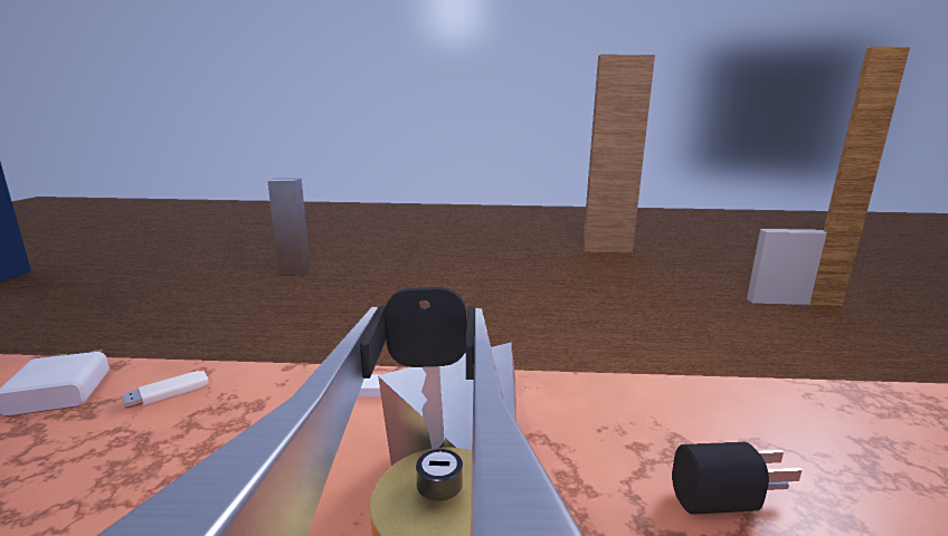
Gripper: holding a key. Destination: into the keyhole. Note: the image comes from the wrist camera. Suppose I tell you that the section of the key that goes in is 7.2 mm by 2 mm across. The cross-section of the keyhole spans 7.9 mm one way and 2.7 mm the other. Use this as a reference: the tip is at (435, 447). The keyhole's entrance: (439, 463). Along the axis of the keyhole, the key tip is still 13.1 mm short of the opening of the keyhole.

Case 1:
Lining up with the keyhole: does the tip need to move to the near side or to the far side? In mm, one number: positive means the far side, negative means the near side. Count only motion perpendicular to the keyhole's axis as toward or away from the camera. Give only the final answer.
7.1

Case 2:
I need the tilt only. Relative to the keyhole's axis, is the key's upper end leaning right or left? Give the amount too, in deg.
left, 3°

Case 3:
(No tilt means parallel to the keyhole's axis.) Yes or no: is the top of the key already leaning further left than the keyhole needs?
yes

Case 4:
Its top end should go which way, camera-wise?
Toward the camera.

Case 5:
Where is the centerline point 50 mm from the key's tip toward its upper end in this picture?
(425, 314)

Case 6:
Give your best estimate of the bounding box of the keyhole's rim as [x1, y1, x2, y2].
[428, 460, 450, 466]

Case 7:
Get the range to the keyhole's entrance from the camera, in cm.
20.1 cm

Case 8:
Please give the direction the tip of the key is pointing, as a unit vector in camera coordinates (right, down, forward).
[0.05, 0.97, 0.23]

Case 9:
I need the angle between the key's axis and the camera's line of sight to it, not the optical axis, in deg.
57°

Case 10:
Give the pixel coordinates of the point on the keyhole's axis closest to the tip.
(439, 434)

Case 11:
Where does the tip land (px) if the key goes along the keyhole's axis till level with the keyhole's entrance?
(435, 477)
